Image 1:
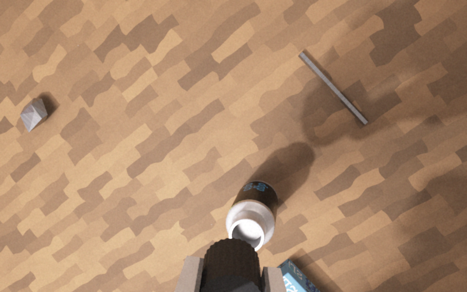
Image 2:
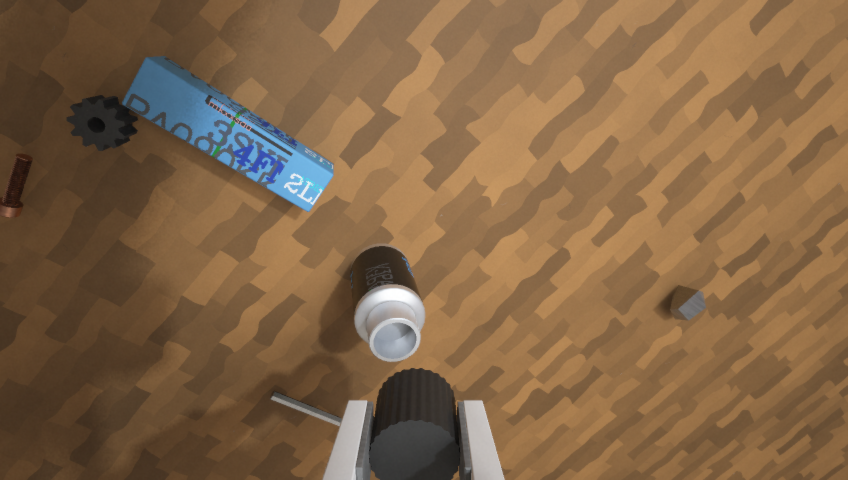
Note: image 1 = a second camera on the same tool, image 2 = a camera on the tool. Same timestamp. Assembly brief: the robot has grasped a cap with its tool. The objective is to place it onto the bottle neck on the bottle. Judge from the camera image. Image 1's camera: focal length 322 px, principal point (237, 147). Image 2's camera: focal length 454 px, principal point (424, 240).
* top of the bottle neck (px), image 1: (246, 236)
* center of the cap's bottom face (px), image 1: (231, 261)
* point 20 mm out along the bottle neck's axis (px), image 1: (241, 252)
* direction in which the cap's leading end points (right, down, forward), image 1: [0.00, -0.30, 0.95]
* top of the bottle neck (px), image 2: (395, 340)
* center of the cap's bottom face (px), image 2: (416, 401)
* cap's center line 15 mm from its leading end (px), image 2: (415, 430)
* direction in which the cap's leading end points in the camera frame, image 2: [0.00, -0.30, 0.95]
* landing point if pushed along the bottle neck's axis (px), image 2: (402, 344)
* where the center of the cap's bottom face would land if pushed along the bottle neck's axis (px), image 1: (241, 232)
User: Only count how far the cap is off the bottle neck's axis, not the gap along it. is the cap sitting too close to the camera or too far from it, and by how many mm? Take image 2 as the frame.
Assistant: too far from the camera, 3 mm
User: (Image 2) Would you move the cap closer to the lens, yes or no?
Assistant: Yes
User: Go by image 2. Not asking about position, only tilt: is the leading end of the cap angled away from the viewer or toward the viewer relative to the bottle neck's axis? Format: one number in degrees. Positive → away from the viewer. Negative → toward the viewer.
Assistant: 7
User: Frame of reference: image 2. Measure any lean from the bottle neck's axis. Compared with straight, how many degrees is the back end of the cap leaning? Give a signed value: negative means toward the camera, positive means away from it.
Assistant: -7°
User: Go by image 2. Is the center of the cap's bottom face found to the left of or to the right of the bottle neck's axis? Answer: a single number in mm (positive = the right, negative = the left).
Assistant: 3
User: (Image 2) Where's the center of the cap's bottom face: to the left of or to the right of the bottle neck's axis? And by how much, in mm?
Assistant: 3 mm right
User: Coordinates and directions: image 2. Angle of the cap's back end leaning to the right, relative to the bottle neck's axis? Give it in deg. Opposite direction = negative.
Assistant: -9
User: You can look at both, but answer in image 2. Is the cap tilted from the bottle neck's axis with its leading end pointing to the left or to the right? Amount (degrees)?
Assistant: 9° right
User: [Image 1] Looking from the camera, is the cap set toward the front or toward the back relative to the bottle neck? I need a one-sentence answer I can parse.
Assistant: It is set toward the front.
